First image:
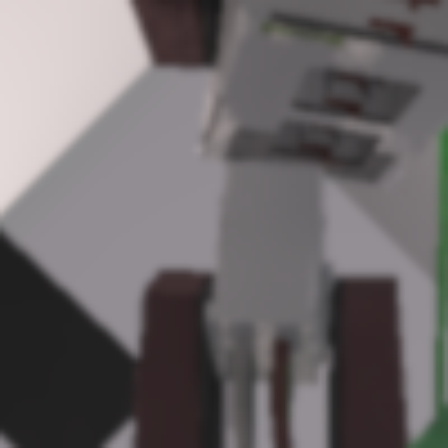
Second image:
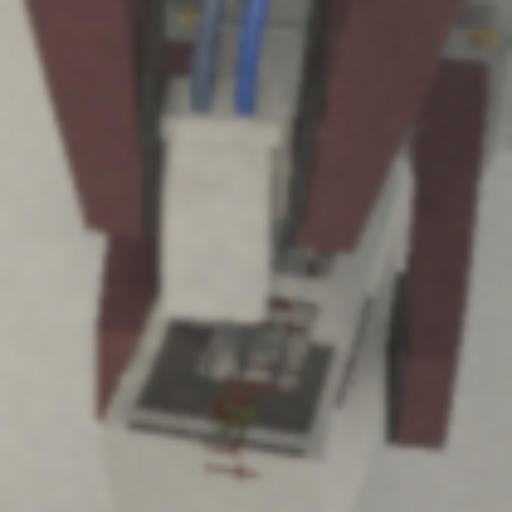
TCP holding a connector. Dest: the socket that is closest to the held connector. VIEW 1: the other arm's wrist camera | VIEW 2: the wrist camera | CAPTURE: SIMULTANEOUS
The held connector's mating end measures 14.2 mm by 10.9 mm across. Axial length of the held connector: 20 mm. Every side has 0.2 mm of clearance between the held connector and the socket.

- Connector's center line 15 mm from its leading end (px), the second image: (221, 150)
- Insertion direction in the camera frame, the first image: [0.12, -0.99, -0.03]
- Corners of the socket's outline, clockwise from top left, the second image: (225, 289), (321, 303), (294, 389), (192, 373)
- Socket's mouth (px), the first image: (324, 144)
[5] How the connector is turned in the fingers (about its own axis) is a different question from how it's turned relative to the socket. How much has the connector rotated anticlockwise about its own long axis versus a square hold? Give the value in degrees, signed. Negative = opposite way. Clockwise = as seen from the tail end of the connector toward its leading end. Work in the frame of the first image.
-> -0.8
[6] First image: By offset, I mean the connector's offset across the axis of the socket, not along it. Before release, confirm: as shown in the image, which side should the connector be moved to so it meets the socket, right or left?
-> Right
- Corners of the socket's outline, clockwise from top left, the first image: (283, 118), (385, 135), (360, 167), (267, 151)
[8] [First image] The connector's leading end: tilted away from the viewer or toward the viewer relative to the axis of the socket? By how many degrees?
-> Away, 17.9°
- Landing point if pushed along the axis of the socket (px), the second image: (216, 340)
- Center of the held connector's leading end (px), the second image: (215, 295)
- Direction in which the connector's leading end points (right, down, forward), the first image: [0.06, -0.96, 0.28]
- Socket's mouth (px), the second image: (258, 337)
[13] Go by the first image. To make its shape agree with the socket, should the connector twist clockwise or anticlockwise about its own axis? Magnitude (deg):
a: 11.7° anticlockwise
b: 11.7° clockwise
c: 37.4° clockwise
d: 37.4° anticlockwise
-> b
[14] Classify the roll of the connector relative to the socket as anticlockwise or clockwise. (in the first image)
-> Anticlockwise
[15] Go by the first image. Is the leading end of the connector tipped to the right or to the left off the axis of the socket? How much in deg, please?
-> Left, 1.5°
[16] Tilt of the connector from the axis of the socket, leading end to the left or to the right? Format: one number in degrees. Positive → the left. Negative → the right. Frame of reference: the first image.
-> +1.5
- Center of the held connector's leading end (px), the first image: (278, 195)
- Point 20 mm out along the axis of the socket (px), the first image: (304, 319)
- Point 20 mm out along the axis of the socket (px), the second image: (258, 178)
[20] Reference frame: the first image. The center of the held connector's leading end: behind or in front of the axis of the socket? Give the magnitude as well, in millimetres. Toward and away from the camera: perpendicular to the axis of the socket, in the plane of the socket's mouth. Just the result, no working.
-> Behind, 1 mm
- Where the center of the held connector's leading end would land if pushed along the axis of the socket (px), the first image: (284, 140)
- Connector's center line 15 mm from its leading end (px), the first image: (267, 314)
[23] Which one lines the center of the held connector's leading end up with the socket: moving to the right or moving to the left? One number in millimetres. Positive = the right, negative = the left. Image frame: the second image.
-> +5
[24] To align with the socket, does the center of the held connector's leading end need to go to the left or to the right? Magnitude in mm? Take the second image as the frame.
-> Right, 5 mm
